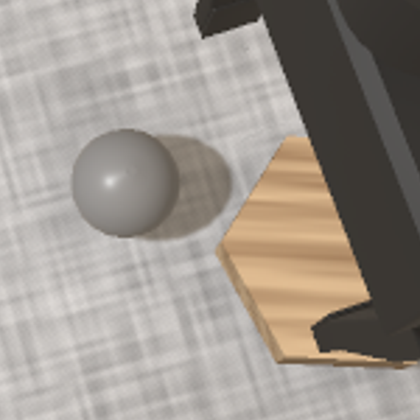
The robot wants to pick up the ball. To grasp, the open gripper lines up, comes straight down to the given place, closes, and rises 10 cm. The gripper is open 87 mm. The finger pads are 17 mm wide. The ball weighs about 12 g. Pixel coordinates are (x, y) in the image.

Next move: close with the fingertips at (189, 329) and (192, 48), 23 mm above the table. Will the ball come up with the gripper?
No.
